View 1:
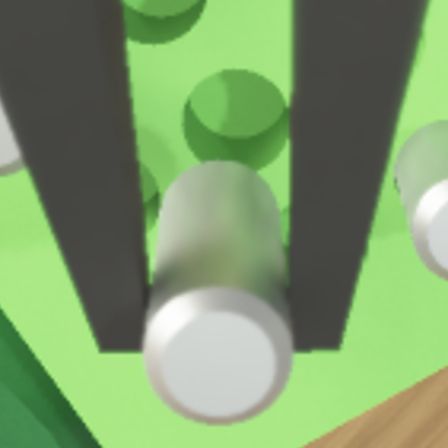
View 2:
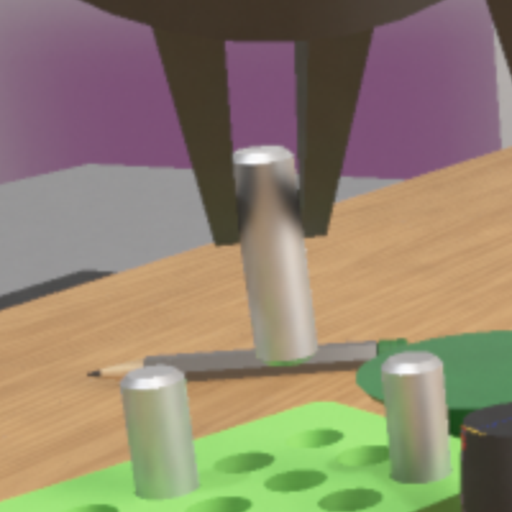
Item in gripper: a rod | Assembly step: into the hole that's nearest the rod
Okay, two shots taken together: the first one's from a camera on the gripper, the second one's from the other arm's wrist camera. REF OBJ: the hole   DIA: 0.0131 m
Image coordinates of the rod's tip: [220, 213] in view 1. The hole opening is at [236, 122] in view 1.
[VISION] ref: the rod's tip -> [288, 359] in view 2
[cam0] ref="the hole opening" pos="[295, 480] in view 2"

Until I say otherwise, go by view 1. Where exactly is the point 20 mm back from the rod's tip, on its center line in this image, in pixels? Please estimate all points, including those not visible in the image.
[219, 272]

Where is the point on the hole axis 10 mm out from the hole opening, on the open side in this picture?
[235, 143]

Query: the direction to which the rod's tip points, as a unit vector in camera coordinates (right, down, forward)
[-0.04, -0.39, 0.92]

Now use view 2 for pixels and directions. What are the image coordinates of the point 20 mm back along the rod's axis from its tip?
[275, 266]

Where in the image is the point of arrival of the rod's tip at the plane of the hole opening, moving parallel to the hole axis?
[301, 473]

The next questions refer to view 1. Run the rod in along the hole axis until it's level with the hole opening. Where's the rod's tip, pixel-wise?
[224, 153]

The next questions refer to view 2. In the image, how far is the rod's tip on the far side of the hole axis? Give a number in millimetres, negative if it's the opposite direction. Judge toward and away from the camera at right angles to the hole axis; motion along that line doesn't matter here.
3.8

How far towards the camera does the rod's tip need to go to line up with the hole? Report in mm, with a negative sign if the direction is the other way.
3.8

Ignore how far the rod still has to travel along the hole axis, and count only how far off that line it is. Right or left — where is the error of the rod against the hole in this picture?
Right

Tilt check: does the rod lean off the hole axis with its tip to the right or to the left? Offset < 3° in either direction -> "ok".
ok

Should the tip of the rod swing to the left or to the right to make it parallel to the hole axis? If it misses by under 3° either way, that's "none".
none
